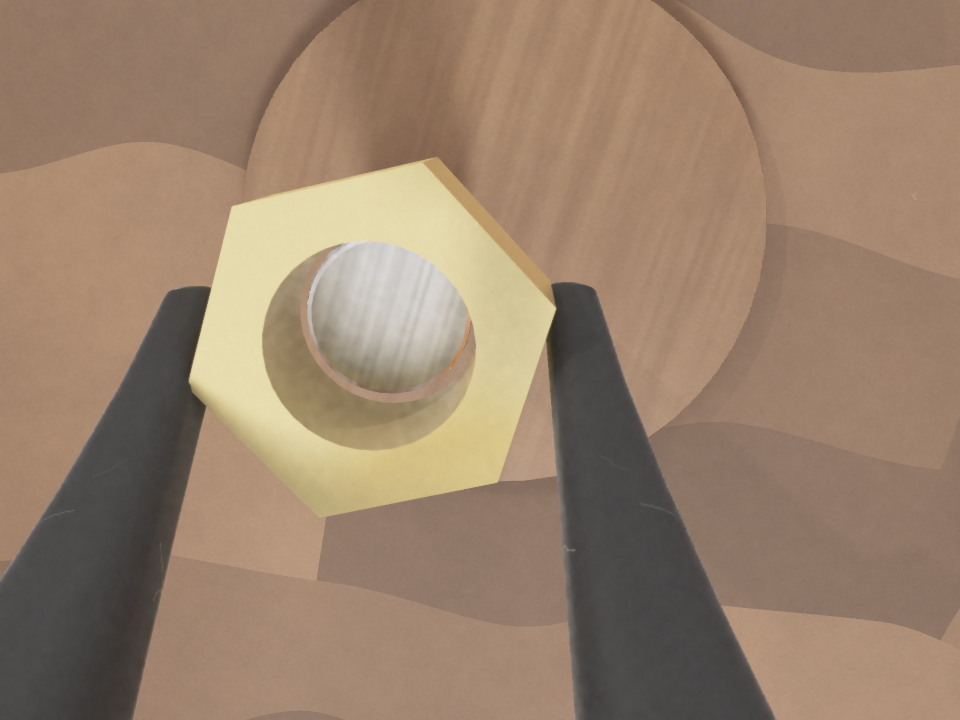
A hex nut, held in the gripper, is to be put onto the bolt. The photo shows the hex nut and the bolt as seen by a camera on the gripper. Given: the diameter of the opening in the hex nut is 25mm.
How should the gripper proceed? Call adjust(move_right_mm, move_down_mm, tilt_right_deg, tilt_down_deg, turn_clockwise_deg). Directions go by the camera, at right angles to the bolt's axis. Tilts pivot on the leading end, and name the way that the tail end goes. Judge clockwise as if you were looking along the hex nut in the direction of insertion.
adjust(-0.6, 0.9, 2, 2, 0)
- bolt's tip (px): [388, 316]
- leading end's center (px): [391, 315]
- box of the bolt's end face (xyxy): [311, 239, 466, 390]
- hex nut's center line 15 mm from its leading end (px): [375, 338]
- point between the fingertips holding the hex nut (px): [383, 306]
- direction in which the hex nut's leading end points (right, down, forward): [0.04, -0.23, 0.97]
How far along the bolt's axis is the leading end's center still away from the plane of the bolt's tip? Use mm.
Hard to tell when looking along the axis: about 0 to 9 mm. A side view would help.
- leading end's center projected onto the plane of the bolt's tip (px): [392, 310]
